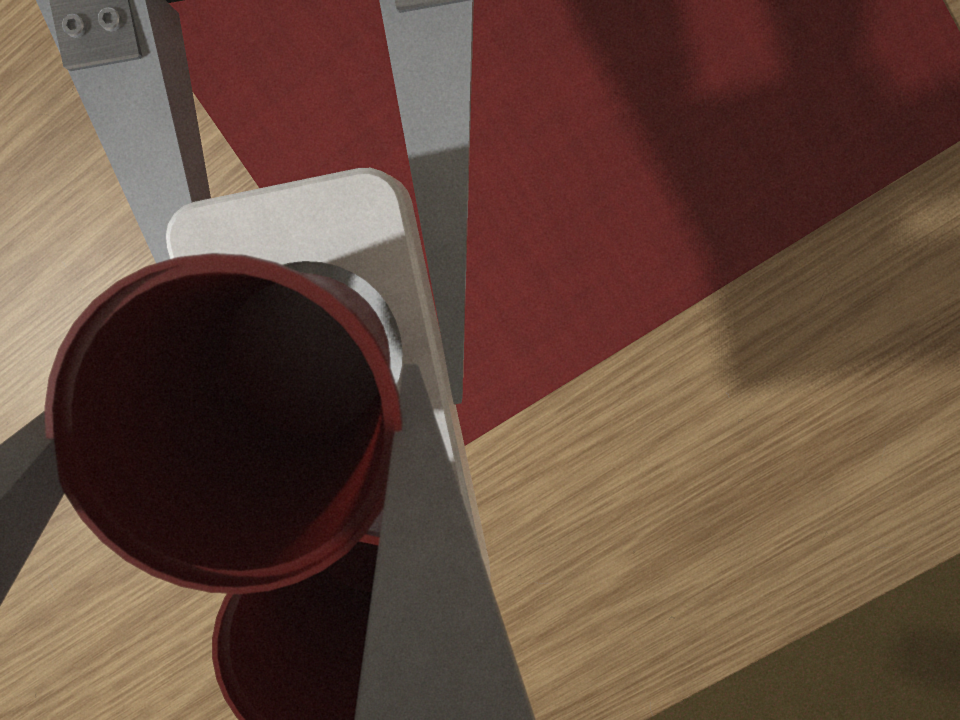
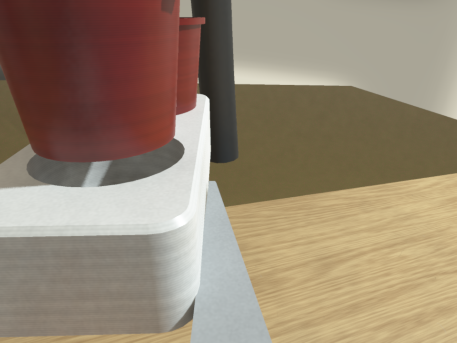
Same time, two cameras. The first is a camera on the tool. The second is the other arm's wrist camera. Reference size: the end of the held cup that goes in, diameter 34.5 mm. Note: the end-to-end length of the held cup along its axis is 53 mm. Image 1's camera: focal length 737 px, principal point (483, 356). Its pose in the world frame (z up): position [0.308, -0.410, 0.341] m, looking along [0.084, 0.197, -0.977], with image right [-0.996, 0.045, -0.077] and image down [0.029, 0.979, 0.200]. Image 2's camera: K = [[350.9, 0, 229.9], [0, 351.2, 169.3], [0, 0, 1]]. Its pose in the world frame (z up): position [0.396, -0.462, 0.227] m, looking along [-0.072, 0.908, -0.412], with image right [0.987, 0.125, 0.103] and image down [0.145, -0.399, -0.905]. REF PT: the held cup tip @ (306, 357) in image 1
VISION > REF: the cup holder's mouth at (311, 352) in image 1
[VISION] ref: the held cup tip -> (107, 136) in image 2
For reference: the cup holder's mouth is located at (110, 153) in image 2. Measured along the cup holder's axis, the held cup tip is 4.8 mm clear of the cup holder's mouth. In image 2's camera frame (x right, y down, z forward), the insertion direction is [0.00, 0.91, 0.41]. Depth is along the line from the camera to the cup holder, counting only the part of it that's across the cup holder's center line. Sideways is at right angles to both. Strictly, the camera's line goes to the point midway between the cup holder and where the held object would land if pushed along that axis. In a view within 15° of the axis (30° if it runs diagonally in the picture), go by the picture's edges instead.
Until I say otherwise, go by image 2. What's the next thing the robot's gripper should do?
It's lined up and straight, so push it straight in.
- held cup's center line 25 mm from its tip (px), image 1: (276, 384)
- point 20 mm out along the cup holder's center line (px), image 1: (289, 372)
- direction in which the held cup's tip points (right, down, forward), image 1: [-0.03, -0.19, 0.98]
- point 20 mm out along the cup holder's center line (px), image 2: (98, 75)
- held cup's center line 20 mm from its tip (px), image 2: (94, 54)
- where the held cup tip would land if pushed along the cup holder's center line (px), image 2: (110, 153)
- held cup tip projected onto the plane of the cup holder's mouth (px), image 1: (311, 352)
